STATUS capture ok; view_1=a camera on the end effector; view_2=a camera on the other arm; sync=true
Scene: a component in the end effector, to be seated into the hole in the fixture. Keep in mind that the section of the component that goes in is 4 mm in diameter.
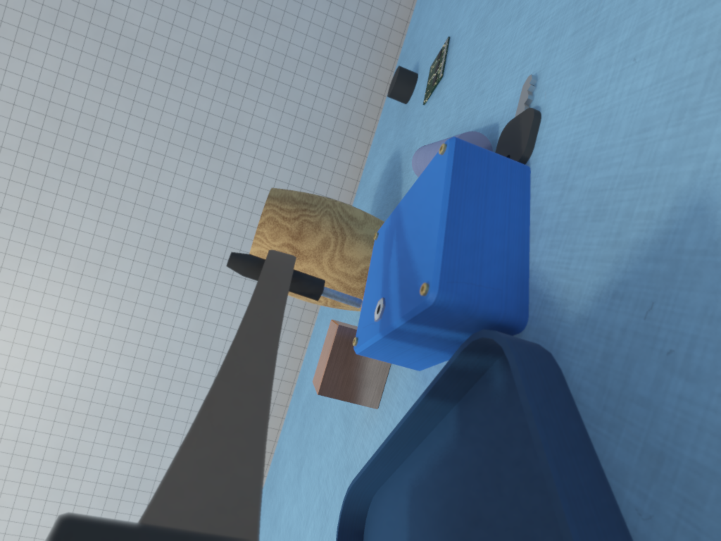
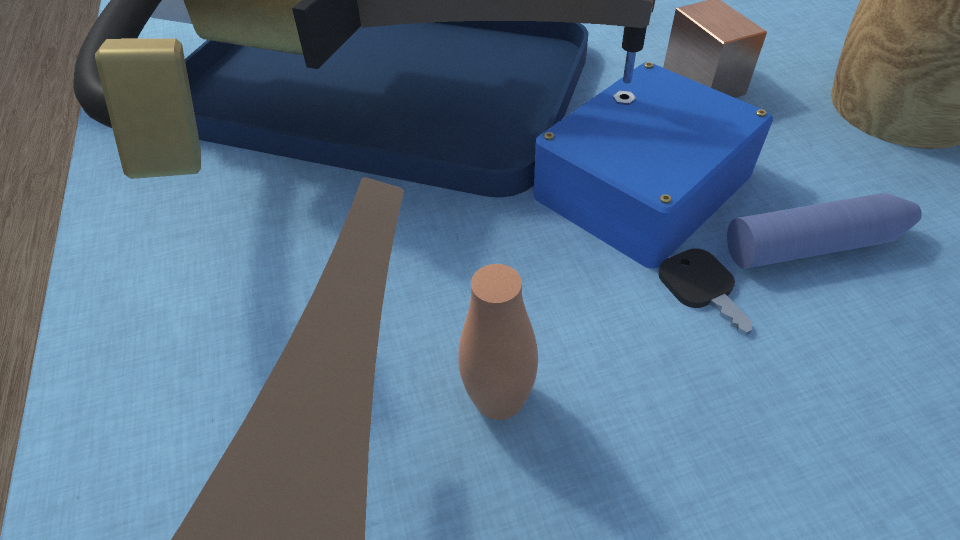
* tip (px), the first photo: (361, 304)
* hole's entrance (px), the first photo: (378, 309)
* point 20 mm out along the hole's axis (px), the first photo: (334, 296)
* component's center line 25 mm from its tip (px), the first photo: (305, 285)
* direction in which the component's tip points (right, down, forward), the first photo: [0.91, 0.33, 0.24]
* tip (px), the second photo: (627, 81)
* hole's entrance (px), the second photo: (624, 96)
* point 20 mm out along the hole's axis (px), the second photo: (631, 57)
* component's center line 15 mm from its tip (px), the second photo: (631, 52)
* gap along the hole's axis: 7.9 mm
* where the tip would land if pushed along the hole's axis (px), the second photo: (624, 96)
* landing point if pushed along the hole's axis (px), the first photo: (378, 309)
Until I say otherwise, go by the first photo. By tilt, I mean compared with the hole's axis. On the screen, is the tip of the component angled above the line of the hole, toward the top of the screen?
No
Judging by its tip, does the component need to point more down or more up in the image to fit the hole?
up
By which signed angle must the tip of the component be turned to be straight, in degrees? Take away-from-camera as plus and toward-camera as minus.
-2°
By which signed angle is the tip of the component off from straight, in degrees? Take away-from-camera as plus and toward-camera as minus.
+2°
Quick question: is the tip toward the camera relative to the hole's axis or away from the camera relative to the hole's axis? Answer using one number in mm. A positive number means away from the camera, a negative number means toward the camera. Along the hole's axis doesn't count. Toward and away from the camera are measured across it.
0.0
